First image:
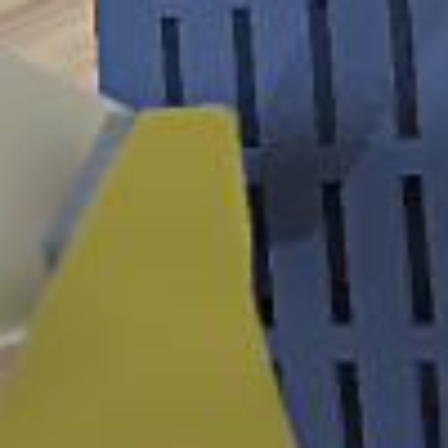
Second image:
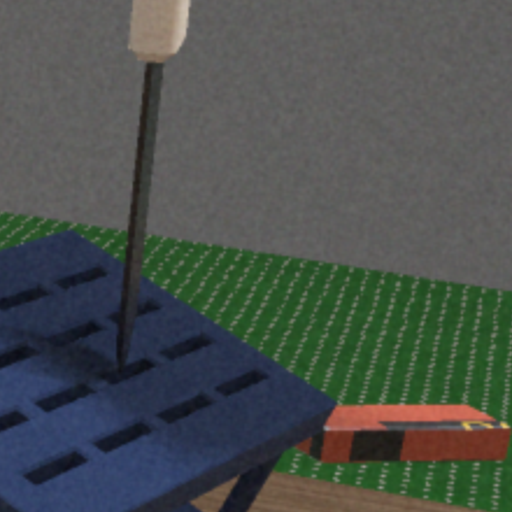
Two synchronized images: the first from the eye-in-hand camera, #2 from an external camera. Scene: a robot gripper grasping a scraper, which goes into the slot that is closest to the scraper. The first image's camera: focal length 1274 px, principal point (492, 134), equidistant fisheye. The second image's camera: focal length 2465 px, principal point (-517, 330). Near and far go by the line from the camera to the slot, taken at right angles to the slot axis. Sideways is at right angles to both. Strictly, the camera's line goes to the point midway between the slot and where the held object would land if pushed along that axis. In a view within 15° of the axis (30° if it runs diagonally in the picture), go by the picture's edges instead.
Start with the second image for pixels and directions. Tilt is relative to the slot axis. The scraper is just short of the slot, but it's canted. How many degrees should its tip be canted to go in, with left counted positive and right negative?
+21°
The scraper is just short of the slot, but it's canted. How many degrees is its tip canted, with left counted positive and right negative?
-21°
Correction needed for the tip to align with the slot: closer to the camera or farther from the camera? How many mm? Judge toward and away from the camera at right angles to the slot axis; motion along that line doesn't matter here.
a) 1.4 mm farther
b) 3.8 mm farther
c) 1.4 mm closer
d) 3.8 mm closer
b
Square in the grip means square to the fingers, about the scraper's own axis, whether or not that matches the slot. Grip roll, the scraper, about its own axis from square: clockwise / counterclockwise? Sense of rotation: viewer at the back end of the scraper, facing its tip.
Counterclockwise
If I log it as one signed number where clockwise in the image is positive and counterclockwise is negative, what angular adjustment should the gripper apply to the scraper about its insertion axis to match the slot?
19°
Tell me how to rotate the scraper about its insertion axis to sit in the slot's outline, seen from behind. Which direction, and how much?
Clockwise, 19 degrees
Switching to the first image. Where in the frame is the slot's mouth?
(257, 255)
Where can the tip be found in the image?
(251, 230)
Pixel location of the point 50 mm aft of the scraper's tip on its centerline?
(186, 220)
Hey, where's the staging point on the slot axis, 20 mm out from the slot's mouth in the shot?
(190, 273)
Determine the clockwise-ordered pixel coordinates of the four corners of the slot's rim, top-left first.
(242, 186), (260, 185), (273, 324), (255, 324)
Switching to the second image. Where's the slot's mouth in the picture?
(128, 368)
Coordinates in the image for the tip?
(122, 366)
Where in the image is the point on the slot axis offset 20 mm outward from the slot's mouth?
(177, 282)
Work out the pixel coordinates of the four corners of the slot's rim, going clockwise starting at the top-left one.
(98, 374), (145, 355), (158, 363), (111, 383)
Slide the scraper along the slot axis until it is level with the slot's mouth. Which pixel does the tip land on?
(119, 372)
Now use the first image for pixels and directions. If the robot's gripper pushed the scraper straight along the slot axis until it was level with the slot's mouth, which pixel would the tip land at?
(256, 229)
